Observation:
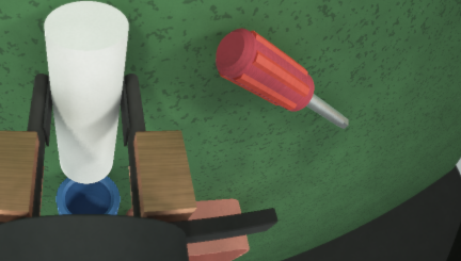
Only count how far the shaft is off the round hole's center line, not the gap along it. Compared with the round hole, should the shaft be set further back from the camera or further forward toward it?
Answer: Further forward
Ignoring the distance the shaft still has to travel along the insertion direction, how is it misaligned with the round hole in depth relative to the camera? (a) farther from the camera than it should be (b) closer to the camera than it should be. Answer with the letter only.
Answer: a
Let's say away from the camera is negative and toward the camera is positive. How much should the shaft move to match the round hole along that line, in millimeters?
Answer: +5.3 mm
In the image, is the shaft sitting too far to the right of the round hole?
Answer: No
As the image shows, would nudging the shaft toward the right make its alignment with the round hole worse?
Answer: No
